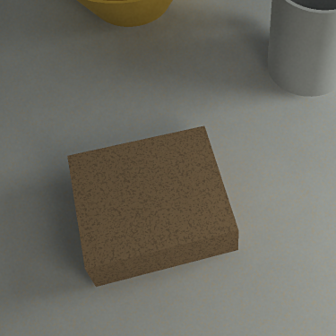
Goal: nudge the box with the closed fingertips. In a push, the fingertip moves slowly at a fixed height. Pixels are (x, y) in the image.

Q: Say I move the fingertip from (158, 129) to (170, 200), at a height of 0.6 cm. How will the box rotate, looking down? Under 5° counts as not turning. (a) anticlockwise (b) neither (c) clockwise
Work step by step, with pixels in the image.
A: In the image, it goes mostly down.
The center of mass is at (152, 202). Projected to the push's height, it's at (154, 210).
The push's line passes right of the center of mass.
Pushing down, right of the center of mass, turns it clockwise.
Answer: c
